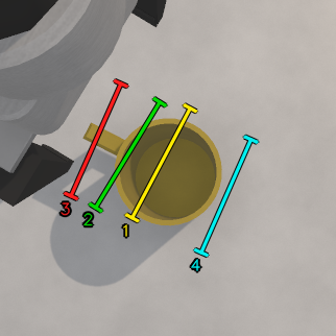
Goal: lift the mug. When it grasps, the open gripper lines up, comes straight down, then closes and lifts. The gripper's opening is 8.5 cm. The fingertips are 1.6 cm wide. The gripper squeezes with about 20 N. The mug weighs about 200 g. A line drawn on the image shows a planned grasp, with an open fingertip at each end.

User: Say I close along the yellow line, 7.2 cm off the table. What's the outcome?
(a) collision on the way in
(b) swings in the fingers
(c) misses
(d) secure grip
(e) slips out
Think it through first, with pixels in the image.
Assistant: Open fingertips: [132, 217] and [190, 108]
Way in: clear.
The fingers overlap it by 2.4 cm from their tips.
Width at the pads: 6.8 cm
Once gripped, the pads press on it head-on.
Weight: about 200 g
Center of mass: [164, 171], 0.4 cm horizontally from the middle of where it's gripped
The pads can hold that.
Answer: d
